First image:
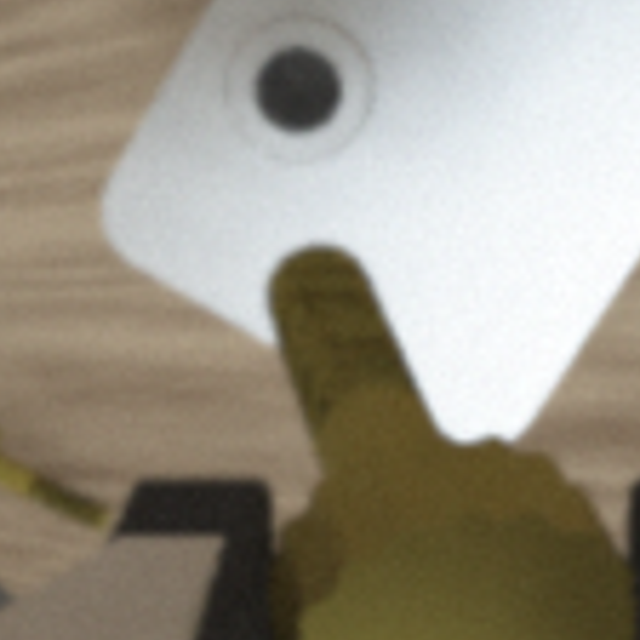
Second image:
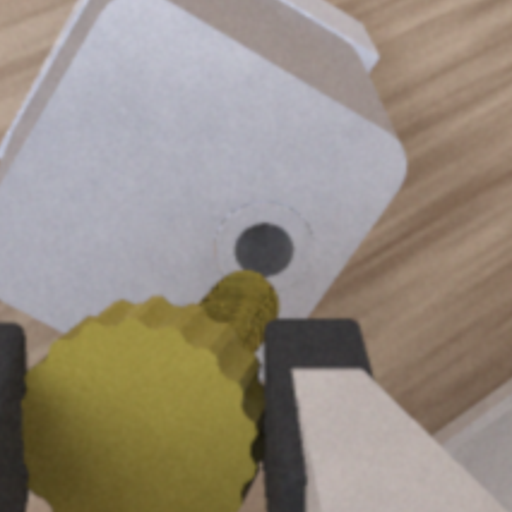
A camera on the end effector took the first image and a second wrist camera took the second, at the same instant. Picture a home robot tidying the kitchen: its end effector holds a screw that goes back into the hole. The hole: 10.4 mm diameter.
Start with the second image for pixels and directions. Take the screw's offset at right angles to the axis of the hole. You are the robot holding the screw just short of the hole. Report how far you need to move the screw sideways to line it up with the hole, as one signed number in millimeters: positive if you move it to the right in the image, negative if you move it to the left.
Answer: +3.7 mm
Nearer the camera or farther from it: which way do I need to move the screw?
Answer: Farther from it.
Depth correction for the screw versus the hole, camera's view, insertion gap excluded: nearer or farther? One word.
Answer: farther
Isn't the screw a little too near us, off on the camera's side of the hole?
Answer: Yes
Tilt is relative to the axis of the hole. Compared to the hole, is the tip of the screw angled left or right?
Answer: Right.
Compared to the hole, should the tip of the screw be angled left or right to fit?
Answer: Left.
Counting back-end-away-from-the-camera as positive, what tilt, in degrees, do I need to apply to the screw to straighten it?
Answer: 13.5 degrees
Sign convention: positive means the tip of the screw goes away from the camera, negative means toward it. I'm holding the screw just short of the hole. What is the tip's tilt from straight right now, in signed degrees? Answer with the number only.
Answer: 13.5
